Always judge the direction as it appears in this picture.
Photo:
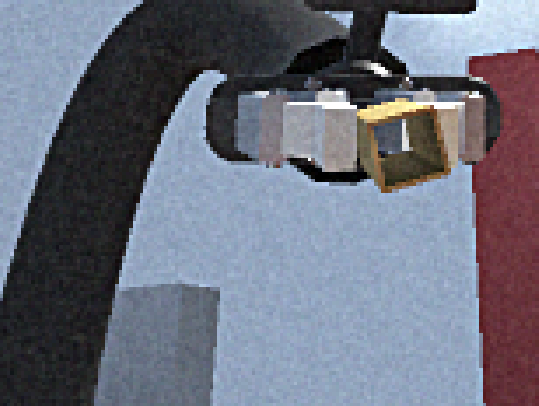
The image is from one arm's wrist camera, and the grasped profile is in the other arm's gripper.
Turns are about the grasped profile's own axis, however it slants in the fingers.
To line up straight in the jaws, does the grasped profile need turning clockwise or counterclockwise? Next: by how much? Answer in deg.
Clockwise, 14°

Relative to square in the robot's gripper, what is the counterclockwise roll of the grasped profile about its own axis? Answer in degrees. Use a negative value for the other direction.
14
